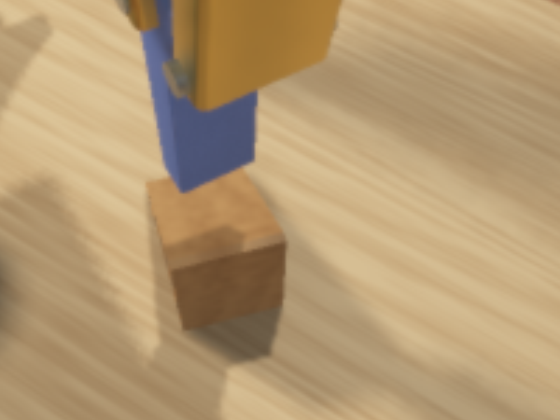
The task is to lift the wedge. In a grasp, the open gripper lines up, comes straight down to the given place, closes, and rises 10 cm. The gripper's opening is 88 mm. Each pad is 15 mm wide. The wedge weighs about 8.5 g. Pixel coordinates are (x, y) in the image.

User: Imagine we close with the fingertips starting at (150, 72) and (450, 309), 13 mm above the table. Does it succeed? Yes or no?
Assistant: No
